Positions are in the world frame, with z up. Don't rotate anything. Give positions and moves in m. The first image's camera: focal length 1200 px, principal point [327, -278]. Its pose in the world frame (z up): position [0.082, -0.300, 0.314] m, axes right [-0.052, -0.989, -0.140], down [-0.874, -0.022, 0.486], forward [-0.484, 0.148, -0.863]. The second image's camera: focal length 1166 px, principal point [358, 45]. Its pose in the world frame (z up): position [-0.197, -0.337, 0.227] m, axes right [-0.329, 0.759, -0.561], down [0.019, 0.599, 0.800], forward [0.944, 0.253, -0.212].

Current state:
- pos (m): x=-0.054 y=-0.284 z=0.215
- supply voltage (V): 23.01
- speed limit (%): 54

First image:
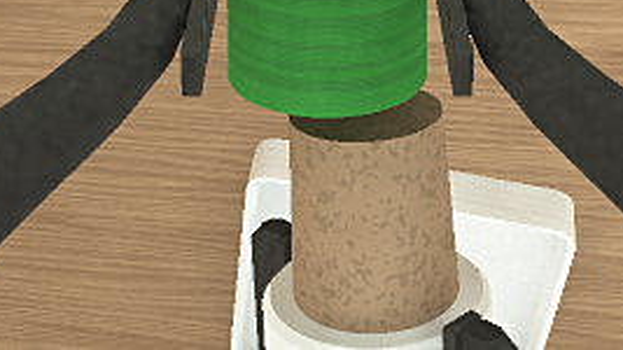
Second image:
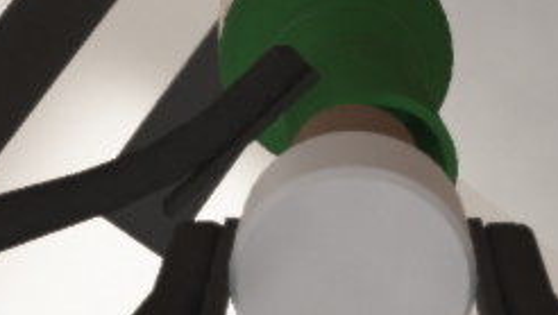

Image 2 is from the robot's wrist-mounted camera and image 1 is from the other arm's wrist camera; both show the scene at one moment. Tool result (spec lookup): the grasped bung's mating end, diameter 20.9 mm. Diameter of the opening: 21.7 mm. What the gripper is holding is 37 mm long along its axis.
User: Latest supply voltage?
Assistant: 23.01 V
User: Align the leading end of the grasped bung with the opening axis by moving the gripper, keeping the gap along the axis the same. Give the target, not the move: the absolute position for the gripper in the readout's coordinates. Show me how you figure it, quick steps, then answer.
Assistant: Now at x=-0.054 y=-0.284 z=0.215
Move by x=0.000 y=0.005 z=0.000
x: -0.054 + 0.000 = -0.054
y: -0.284 + 0.005 = -0.279
z: 0.215 + 0.000 = 0.215
Final answer: x=-0.054 y=-0.279 z=0.215
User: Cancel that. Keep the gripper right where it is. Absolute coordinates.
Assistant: x=-0.054 y=-0.284 z=0.215
